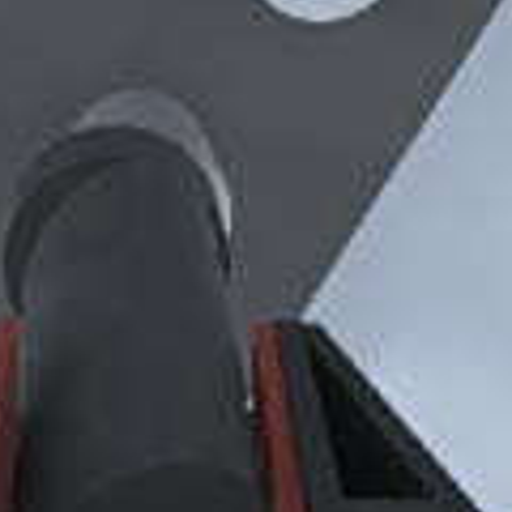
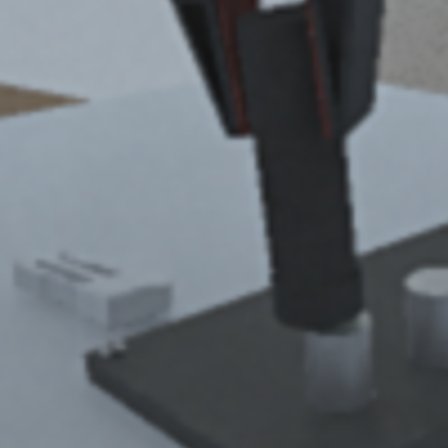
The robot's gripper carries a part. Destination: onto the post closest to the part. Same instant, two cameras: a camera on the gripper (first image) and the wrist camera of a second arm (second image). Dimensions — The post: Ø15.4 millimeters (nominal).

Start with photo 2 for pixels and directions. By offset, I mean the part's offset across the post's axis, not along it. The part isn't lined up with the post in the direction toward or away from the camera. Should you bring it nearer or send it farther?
Nearer

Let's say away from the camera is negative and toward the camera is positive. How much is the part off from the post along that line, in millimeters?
-1 mm

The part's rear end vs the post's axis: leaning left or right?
Left

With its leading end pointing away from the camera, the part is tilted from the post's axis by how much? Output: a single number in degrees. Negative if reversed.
+1
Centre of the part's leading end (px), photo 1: x=114, y=227
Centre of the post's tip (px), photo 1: x=152, y=216
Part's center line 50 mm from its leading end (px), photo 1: x=131, y=488
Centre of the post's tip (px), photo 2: x=336, y=321
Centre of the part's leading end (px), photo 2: x=319, y=310
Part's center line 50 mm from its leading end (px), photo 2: x=294, y=89
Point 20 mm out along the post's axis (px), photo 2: x=332, y=238
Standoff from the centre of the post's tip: 2 mm
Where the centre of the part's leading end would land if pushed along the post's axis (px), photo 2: x=320, y=319
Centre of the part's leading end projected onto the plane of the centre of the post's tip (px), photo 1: x=112, y=219
